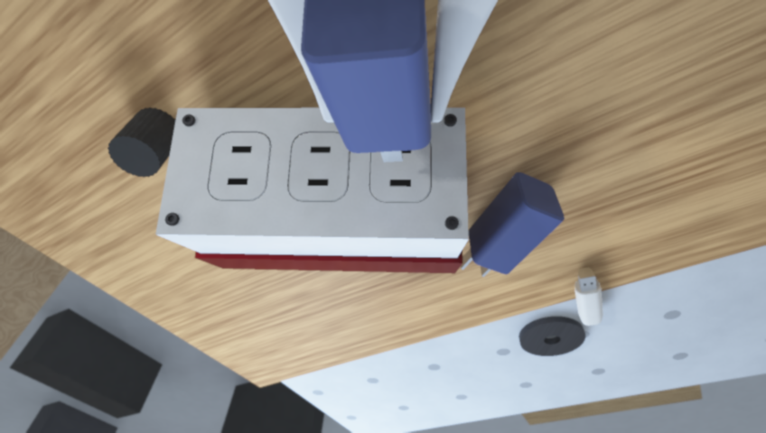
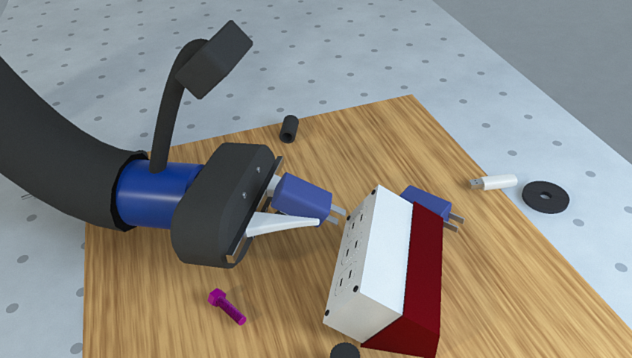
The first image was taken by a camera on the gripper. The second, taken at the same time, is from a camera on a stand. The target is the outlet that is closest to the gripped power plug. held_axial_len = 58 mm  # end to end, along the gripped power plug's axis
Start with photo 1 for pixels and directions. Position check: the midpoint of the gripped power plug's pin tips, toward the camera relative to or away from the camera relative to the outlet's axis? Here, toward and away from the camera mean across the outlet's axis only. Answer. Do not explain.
Away

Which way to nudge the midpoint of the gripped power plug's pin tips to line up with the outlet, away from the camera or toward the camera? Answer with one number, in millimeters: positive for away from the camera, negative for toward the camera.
-3.2

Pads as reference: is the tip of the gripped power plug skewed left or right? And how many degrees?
Right, 7.8°

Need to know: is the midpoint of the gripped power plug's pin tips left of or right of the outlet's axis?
Left

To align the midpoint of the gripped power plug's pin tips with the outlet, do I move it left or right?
Right

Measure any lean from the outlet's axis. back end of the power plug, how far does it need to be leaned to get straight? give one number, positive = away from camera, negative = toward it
-2.3°

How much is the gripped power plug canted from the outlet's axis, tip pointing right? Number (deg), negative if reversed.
+4.5
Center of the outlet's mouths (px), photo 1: (400, 166)
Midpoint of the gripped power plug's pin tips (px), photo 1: (393, 142)
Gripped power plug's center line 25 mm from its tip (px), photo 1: (383, 100)
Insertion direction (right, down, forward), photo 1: [0.05, 0.27, 0.96]
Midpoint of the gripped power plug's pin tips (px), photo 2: (341, 218)
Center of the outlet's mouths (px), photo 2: (357, 221)
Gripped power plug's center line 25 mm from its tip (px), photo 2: (314, 205)
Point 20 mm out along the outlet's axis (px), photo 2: (336, 210)
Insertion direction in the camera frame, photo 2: [0.85, 0.49, 0.19]
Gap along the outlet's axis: 13.0 mm
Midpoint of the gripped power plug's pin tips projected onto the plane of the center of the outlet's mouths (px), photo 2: (354, 225)
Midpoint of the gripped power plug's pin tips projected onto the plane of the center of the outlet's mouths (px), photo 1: (394, 158)

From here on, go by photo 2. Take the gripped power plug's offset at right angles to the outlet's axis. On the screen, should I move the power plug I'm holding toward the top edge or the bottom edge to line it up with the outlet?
top

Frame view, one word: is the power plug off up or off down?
down

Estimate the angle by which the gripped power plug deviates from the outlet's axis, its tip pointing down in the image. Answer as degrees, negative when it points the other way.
-4.6

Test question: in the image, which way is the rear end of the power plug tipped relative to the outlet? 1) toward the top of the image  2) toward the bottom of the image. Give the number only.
2

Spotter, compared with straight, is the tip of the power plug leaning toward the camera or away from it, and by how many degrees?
Away from the camera, 2.1°
